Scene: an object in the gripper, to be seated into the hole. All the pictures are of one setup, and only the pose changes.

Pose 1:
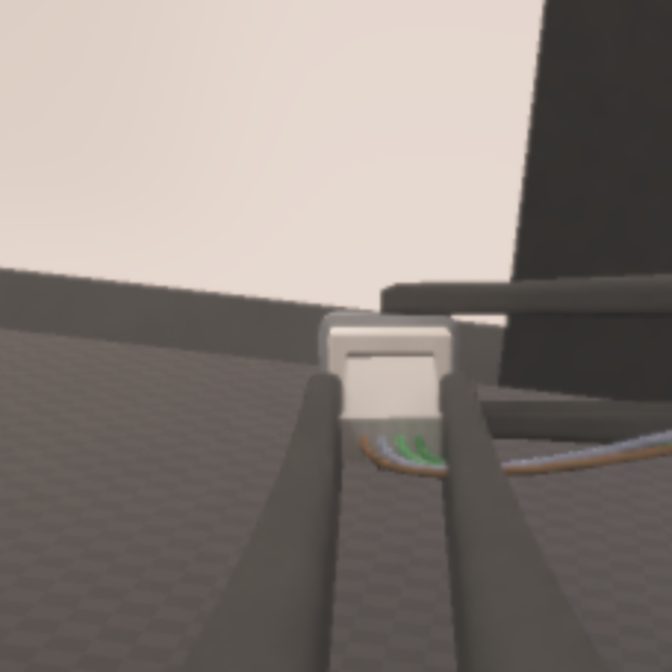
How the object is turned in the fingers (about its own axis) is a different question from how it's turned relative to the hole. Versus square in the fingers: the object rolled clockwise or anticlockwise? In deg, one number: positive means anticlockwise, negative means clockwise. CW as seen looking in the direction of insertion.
0
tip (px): [390, 374]
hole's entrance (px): [390, 370]

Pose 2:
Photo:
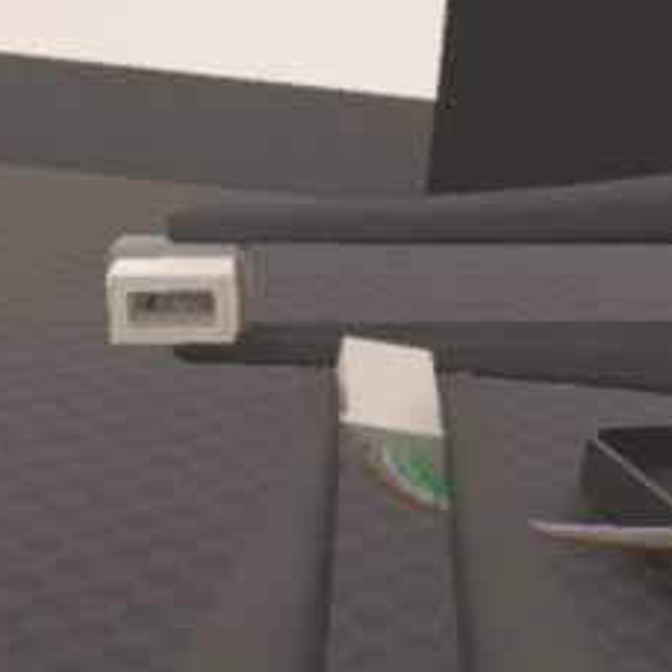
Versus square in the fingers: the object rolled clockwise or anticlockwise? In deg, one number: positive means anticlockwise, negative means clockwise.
-11
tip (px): [384, 359]
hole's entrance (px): [171, 309]

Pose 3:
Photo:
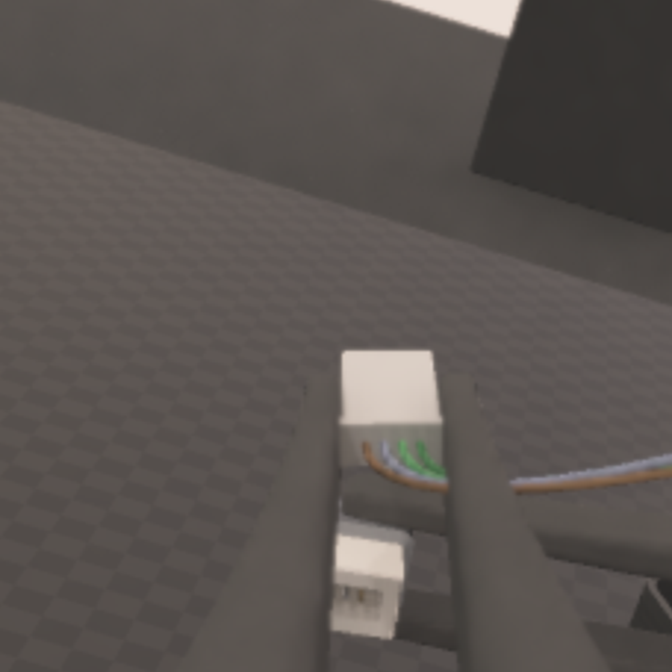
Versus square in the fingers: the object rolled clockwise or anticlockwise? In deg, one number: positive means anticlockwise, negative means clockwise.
0
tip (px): [386, 367]
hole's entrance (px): [338, 600]

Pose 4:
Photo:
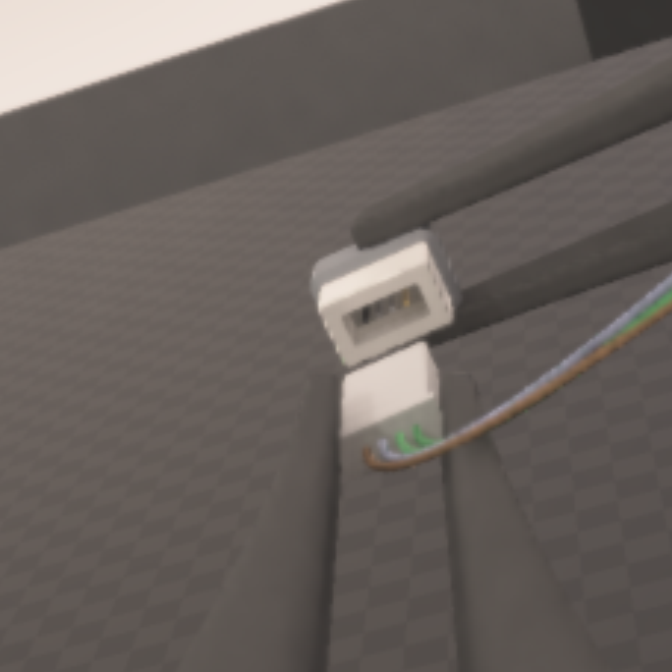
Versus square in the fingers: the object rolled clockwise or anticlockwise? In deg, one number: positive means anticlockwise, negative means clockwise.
24
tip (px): [390, 374]
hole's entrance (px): [385, 315]

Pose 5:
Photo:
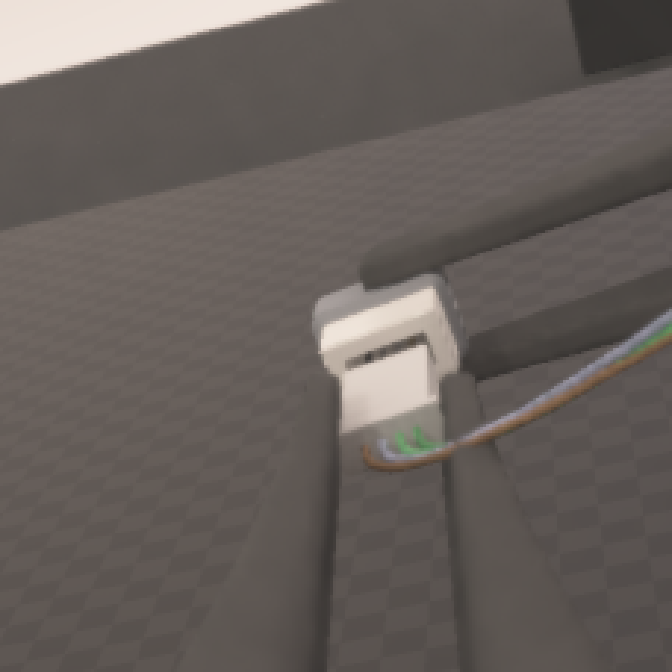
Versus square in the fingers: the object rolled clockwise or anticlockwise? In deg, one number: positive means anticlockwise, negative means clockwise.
20
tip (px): [390, 374]
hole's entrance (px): [390, 362]

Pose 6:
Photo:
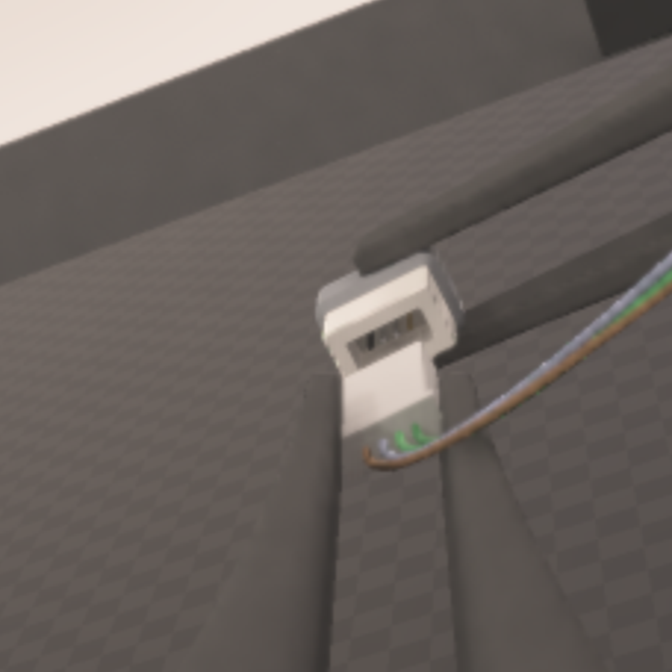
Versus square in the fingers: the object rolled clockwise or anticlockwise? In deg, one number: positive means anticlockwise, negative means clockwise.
27
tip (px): [389, 374]
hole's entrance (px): [390, 340]
